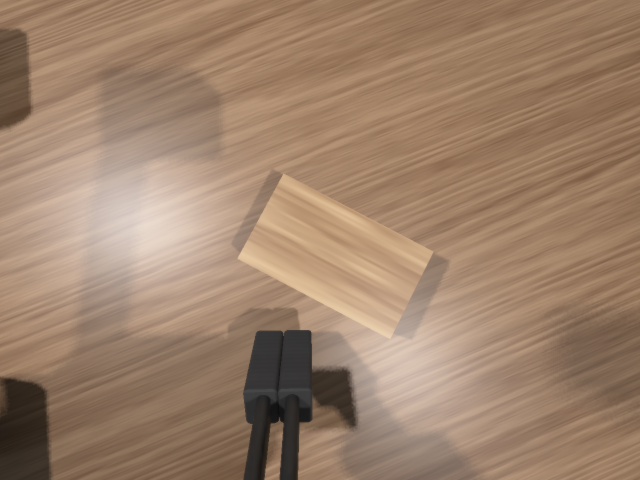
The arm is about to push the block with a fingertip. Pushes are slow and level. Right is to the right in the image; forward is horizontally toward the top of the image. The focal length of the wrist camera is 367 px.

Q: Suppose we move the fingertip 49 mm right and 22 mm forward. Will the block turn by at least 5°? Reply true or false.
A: true

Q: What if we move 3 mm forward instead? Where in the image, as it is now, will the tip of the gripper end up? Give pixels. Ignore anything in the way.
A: [284, 336]

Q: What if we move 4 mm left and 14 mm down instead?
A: [276, 337]
